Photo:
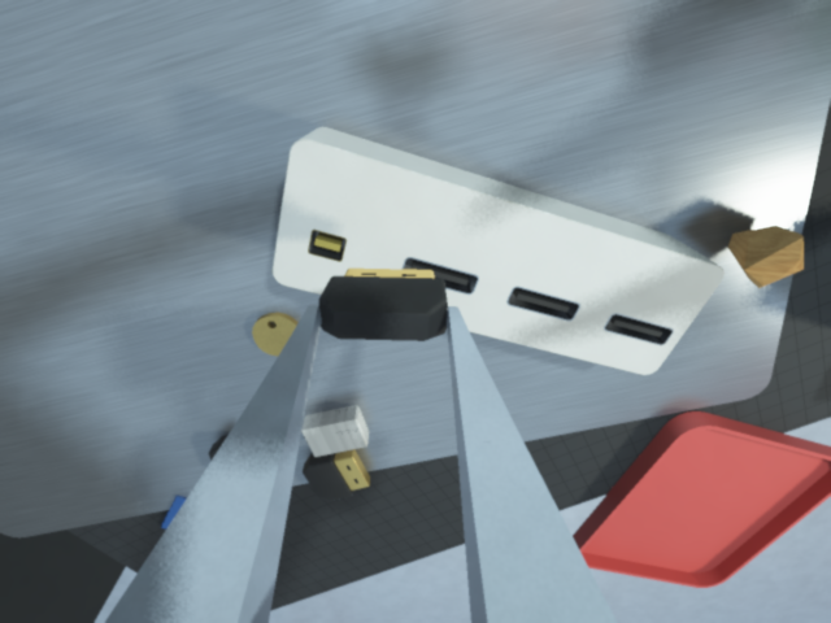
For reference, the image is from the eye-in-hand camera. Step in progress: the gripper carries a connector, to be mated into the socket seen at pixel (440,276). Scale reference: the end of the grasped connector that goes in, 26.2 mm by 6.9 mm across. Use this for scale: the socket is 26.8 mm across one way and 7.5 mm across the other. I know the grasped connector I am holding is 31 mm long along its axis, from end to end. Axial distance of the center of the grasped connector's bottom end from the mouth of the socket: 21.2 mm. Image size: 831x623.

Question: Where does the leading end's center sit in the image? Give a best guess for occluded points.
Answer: (390, 279)

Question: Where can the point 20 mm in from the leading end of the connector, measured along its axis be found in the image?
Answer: (384, 307)

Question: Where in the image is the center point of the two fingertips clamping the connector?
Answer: (384, 312)

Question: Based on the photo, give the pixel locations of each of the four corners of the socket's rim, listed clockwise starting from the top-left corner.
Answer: (407, 257), (478, 276), (471, 294), (401, 275)

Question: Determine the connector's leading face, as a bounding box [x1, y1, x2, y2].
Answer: [346, 267, 434, 291]

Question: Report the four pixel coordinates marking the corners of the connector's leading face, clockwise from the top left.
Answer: (346, 267), (434, 269), (433, 291), (347, 289)

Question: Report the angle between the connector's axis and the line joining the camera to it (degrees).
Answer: 21°

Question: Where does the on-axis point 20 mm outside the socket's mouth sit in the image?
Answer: (444, 302)

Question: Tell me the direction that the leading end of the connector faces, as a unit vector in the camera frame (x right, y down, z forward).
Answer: [0.01, -0.43, 0.90]

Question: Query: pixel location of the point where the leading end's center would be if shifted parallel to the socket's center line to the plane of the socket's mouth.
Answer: (392, 253)

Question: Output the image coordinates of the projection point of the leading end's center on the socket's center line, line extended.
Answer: (445, 304)

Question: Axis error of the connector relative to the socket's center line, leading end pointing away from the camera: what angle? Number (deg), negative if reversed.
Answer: 4

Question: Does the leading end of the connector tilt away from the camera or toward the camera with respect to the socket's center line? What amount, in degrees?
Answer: away, 4°

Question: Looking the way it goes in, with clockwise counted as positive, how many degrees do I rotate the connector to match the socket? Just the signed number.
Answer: +16

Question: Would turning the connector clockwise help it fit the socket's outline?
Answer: Yes.

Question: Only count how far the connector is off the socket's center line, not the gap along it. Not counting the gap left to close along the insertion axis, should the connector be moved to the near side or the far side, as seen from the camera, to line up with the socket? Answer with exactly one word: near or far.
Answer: far

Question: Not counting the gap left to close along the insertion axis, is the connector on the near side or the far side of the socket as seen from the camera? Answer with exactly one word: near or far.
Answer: near
